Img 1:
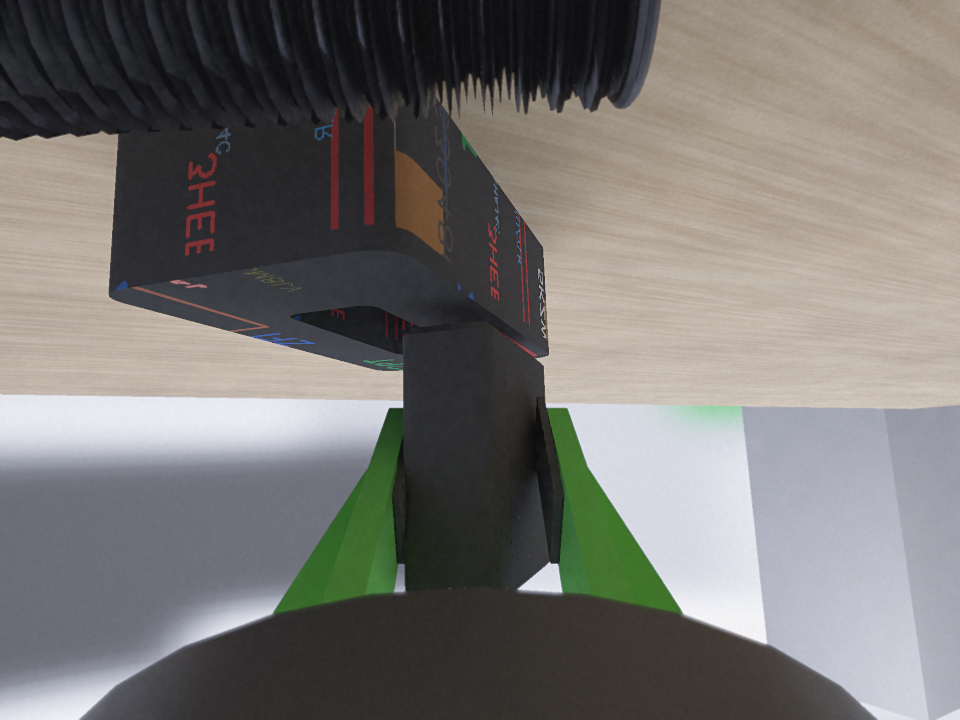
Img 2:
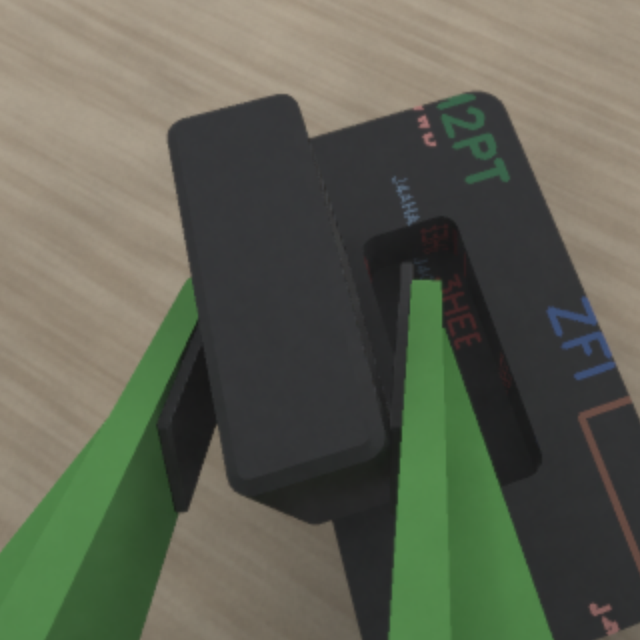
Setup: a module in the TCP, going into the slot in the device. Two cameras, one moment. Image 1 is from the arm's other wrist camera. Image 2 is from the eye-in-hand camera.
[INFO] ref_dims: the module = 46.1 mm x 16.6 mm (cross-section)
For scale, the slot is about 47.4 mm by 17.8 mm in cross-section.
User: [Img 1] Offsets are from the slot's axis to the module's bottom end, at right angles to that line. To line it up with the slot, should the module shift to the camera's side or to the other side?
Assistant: the other side

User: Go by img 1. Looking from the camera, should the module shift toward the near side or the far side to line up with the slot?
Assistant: Far side

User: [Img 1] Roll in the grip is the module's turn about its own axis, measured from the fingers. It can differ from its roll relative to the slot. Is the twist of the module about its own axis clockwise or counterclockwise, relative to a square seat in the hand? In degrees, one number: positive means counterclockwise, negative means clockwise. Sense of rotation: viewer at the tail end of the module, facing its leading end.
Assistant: +17.3

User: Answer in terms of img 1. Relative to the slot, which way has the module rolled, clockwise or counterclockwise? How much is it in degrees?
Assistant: 1.5° clockwise
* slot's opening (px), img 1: [388, 334]
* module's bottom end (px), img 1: [483, 346]
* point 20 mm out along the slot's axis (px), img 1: [389, 429]
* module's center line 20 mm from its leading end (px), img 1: [486, 446]
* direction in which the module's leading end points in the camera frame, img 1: [-0.03, -0.99, 0.17]
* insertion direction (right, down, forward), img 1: [-0.04, -0.99, 0.16]
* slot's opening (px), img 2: [447, 348]
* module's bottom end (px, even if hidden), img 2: [324, 367]
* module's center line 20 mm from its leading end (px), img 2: [302, 332]
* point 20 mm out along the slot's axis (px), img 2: [444, 310]
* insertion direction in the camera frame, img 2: [0.03, 0.44, 0.90]
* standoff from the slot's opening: 4.2 mm
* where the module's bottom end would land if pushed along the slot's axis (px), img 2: [327, 373]
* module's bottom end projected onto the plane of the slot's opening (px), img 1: [482, 326]
